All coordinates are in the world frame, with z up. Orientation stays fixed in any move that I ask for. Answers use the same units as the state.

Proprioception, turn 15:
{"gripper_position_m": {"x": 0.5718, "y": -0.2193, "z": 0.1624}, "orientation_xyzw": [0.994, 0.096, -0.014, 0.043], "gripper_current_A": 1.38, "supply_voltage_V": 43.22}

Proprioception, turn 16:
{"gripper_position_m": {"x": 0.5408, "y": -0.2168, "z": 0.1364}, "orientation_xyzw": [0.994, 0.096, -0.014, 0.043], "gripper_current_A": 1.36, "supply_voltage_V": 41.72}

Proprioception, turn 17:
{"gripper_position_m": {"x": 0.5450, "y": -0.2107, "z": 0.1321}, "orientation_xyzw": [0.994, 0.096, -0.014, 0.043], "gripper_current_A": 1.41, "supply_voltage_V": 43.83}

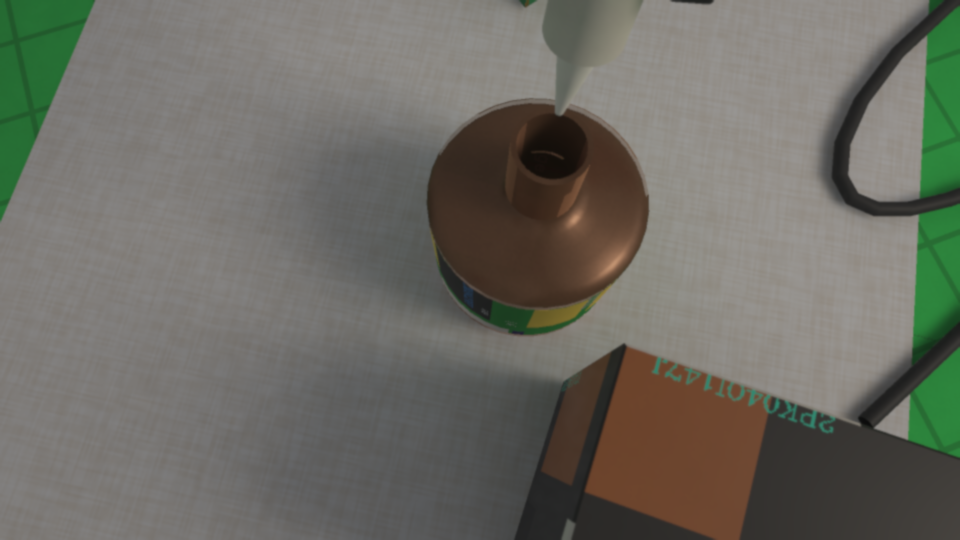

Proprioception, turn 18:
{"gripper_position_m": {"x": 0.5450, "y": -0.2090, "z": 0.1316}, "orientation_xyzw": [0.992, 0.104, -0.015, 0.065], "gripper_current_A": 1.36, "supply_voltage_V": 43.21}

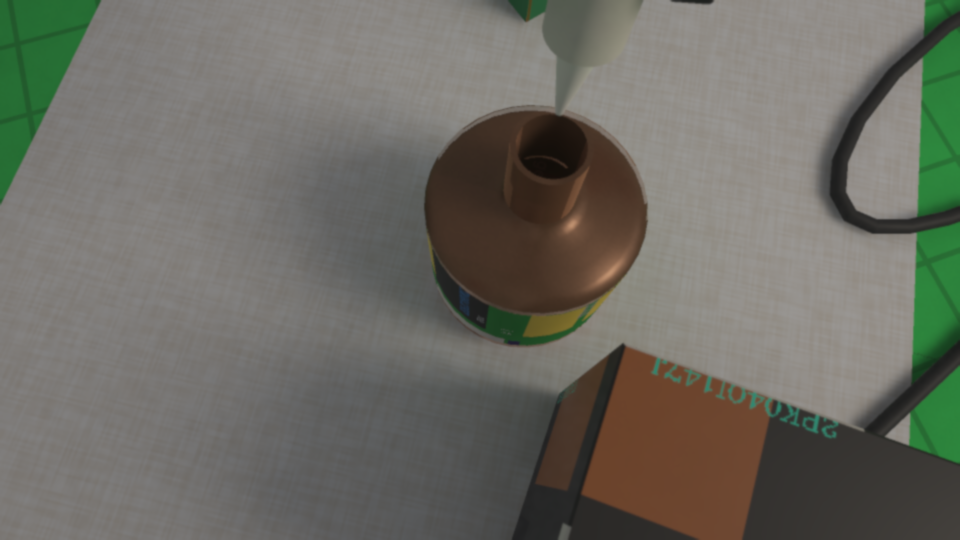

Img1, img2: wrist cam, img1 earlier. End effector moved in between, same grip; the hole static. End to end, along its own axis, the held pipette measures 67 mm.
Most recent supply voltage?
43.21 V
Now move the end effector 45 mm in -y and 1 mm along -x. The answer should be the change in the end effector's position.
{"x": -0.0010, "y": -0.0450, "z": 0.0000}
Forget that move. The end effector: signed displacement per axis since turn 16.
{"x": 0.0042, "y": 0.0078, "z": -0.0048}
